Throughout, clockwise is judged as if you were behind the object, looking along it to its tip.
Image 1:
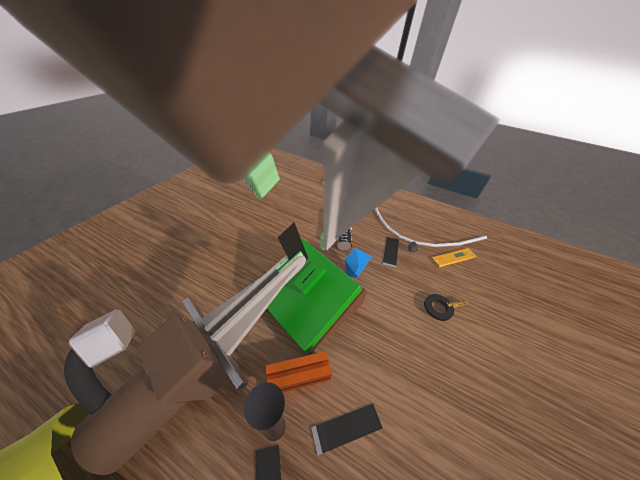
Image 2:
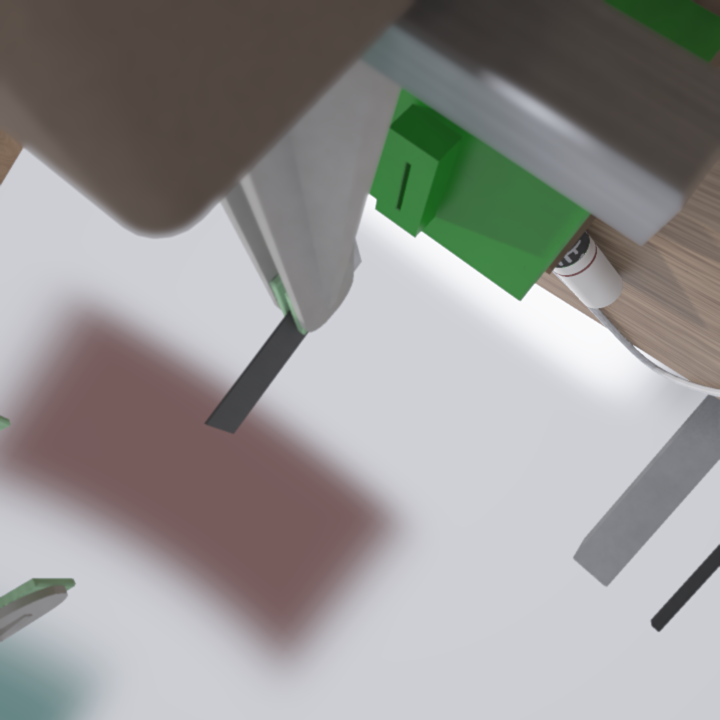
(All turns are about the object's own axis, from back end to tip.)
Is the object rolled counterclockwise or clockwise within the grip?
counterclockwise
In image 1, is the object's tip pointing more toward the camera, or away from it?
away
